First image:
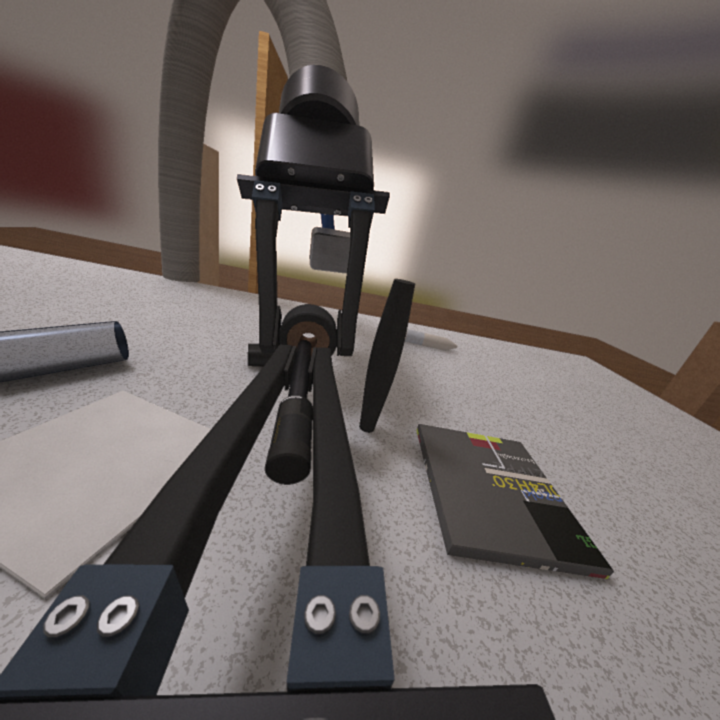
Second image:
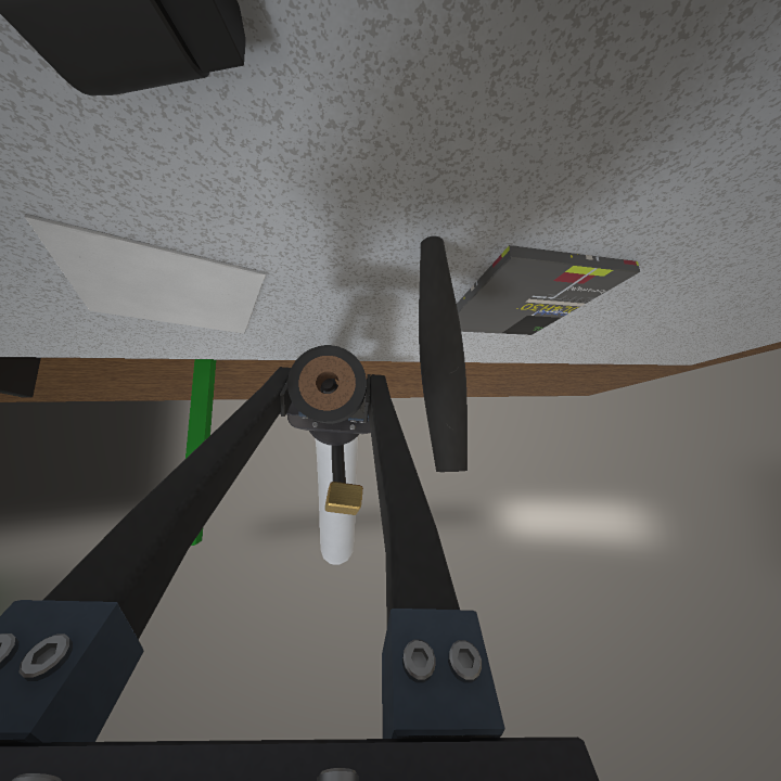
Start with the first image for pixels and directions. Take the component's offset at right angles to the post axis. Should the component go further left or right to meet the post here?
left
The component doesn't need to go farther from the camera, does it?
Yes, it does.
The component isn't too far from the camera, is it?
No, it isn't.
